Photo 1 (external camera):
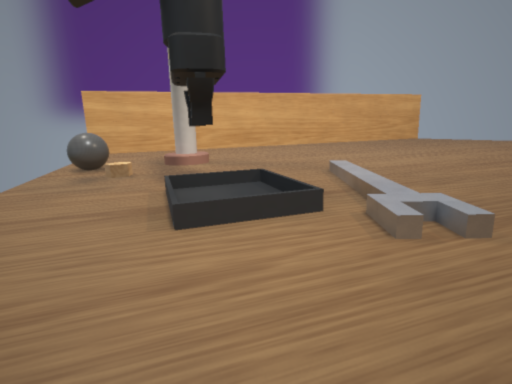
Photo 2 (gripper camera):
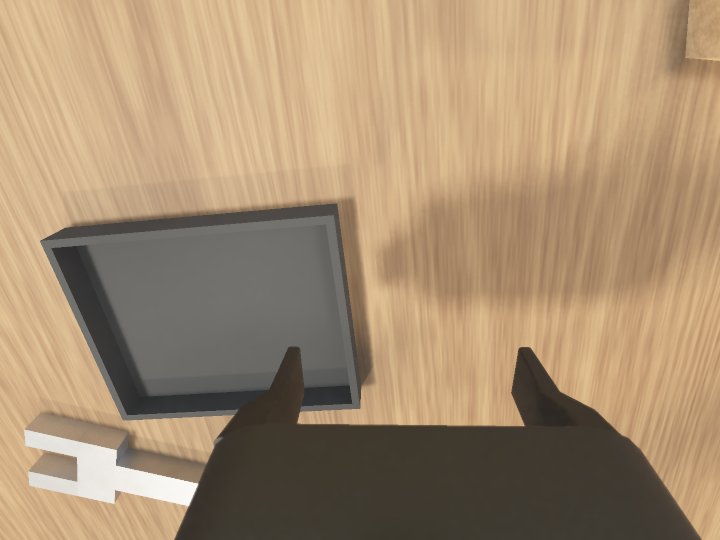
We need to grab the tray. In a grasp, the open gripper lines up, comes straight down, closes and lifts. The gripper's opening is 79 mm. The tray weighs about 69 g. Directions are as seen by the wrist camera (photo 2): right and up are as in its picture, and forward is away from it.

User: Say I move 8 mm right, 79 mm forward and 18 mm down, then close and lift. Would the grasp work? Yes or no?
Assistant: Yes

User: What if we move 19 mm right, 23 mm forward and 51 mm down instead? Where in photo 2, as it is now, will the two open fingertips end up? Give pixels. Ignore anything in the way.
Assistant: (352, 474) and (538, 477)

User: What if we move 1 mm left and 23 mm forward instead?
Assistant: (308, 357) and (493, 358)

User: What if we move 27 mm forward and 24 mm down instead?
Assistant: (310, 411) and (491, 412)

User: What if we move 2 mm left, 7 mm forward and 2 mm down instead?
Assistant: (299, 370) and (501, 371)

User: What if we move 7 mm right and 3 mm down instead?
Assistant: (319, 378) and (532, 379)

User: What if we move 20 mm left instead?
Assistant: (249, 370) and (459, 371)

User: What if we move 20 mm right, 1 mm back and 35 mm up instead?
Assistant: (356, 278) and (571, 277)

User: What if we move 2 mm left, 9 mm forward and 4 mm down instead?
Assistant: (301, 376) and (501, 377)
